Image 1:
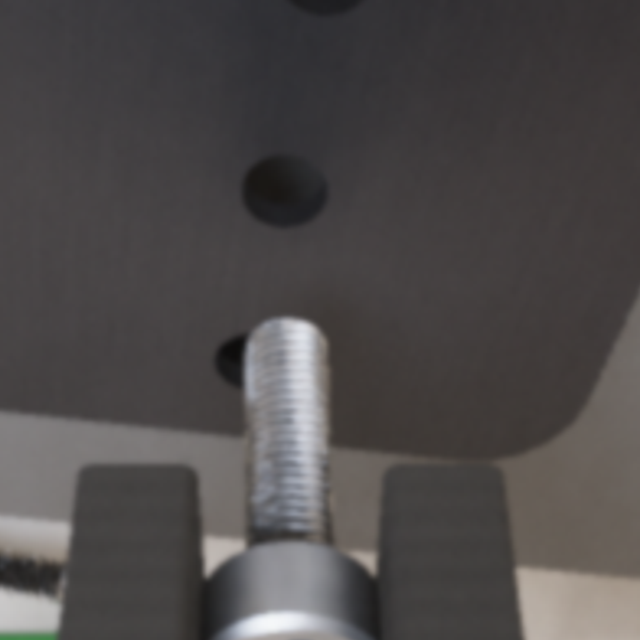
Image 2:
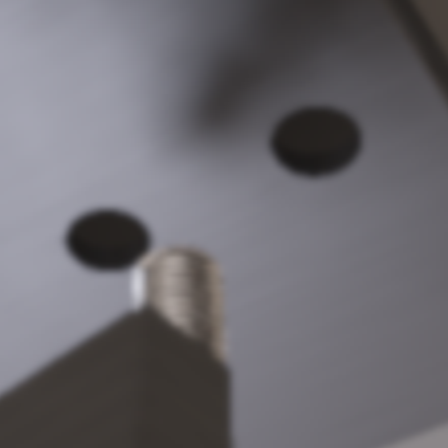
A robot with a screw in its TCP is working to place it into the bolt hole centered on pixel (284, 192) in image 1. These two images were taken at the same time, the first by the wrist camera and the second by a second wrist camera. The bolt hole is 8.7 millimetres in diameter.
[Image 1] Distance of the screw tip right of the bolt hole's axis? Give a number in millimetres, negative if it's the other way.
0.2

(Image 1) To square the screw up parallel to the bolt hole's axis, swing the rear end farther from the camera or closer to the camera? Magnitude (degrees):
closer, 0.8°

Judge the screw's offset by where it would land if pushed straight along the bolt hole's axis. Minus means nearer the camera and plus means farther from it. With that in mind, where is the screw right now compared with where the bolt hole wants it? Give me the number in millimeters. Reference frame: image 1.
+9.4 mm

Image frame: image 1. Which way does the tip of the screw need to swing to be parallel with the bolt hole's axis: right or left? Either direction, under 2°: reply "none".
none

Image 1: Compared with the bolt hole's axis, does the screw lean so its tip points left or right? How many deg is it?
left, 0.5°
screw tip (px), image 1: [286, 346]
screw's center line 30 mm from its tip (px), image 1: [290, 592]
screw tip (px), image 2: [179, 276]
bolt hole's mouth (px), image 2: [108, 241]
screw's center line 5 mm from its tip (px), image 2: [179, 314]
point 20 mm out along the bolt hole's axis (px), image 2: [100, 391]
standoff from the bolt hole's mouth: 11.9 mm
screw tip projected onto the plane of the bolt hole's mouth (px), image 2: [179, 191]
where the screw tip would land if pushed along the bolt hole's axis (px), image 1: [286, 267]
